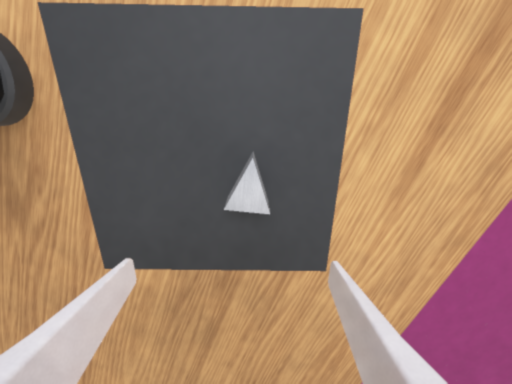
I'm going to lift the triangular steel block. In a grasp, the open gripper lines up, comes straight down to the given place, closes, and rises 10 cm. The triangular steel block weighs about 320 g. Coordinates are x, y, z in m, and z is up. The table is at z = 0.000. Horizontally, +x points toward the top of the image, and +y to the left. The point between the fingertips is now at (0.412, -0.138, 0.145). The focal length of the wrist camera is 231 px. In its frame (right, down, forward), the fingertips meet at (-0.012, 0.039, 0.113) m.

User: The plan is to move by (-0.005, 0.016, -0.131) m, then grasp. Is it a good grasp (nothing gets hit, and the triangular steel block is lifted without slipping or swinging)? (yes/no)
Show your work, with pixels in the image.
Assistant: Open fingertips: (182, 189) and (274, 191)
Their height above the table: 0.014 m
Way in: clear.
The fingers overlap it by 0.022 m from their tips.
Width at the pads: 0.040 m
Once gripped, the pads press on it head-on.
Weight: about 320 g
Center of mass: (249, 188), 0.004 m horizontally from the middle of where it's gripped
The pads can hold that.
Answer: yes
